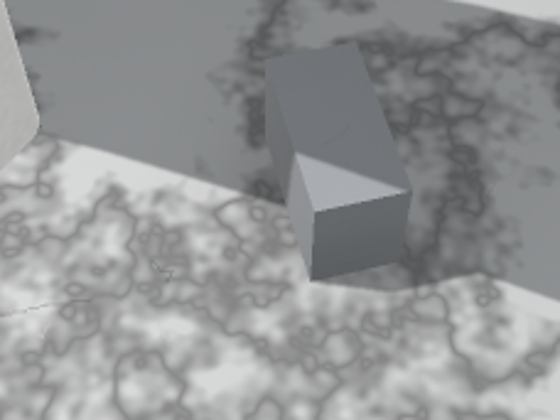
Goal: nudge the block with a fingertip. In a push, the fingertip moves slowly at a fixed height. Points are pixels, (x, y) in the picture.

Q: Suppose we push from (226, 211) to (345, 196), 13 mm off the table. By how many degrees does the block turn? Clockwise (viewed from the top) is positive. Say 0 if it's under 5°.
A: -41
